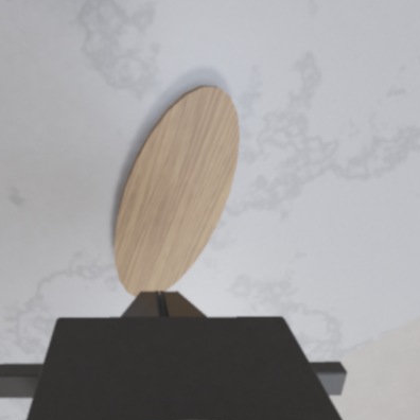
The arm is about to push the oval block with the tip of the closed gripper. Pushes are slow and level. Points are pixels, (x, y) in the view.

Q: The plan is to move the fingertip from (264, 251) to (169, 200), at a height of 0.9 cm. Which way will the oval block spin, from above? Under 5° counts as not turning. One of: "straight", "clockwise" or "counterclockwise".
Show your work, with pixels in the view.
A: In the view, it goes mostly left.
The center of mass is at (172, 201).
The push's line passes through the center of mass.
Pushing left, through the center of mass, slides it with almost no turn.
Answer: straight
